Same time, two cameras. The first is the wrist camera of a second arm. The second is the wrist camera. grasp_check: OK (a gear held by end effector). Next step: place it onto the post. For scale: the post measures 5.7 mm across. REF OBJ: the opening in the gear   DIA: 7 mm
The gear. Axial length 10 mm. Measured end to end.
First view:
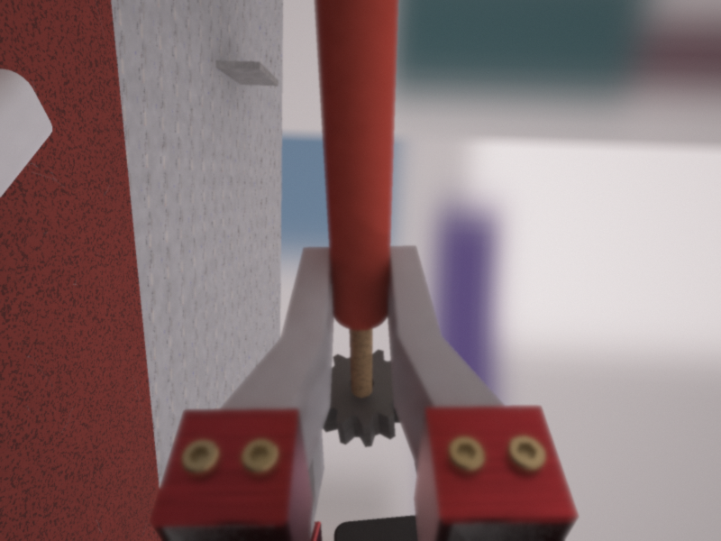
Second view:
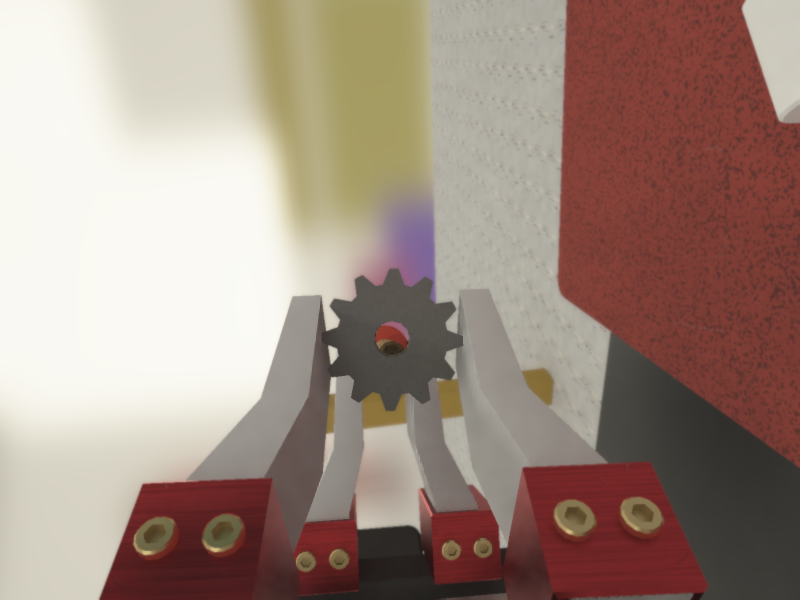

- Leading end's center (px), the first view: (361, 383)
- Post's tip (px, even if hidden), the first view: (361, 390)
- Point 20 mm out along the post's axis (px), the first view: (362, 433)
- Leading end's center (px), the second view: (392, 338)
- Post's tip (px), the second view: (392, 354)
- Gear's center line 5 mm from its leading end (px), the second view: (392, 338)
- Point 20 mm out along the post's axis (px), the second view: (400, 359)
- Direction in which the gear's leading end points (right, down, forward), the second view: [-0.01, 0.04, 1.00]
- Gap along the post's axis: 1.1 mm
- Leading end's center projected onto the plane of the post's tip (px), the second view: (391, 338)
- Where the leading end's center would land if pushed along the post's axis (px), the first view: (361, 380)
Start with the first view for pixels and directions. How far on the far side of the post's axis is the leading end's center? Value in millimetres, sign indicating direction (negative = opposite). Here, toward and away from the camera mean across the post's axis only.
3.5
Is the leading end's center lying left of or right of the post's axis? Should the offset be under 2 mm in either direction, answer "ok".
ok
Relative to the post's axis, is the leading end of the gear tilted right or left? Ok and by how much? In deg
Left, 4.1 deg
